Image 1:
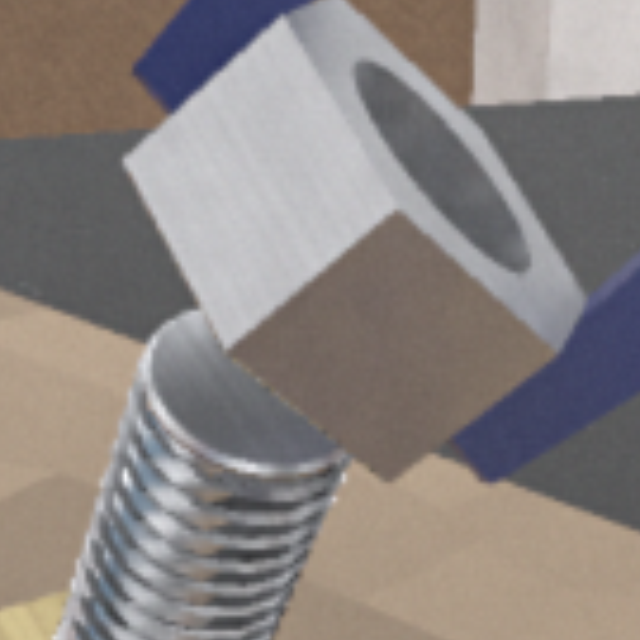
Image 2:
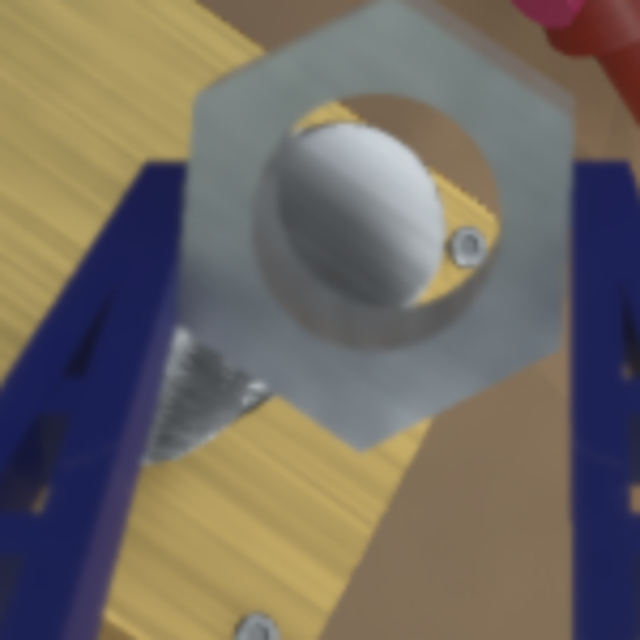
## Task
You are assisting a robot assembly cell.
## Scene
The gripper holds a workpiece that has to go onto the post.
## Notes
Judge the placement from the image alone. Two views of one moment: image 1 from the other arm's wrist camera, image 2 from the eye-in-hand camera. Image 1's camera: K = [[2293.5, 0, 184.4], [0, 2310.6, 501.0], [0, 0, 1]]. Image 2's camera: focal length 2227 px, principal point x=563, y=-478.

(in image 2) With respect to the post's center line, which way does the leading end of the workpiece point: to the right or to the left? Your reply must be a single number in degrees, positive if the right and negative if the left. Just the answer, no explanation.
+21.6
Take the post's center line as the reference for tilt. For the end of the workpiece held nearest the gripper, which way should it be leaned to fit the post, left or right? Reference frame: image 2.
right
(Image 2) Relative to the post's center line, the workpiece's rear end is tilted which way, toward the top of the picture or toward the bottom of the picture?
down
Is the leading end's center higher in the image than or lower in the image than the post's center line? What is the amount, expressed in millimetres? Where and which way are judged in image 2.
higher, 0.3 mm
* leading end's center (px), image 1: x=282, y=299
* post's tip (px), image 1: x=255, y=383
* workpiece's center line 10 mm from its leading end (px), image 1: x=399, y=202
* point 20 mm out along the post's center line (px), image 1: x=339, y=157
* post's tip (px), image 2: x=352, y=219
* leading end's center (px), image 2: x=391, y=188
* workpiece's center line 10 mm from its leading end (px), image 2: x=380, y=212
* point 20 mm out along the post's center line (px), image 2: x=450, y=144
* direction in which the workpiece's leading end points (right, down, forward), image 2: [0.00, 0.13, 0.99]
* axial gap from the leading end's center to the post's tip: 7.9 mm
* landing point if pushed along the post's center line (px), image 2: x=355, y=216
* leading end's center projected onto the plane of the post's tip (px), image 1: x=251, y=384
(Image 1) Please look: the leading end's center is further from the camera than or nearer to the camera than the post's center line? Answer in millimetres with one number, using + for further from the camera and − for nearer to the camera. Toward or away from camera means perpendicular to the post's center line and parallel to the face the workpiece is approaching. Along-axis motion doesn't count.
-0.2
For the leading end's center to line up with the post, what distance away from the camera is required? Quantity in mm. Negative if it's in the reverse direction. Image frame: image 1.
+0.2
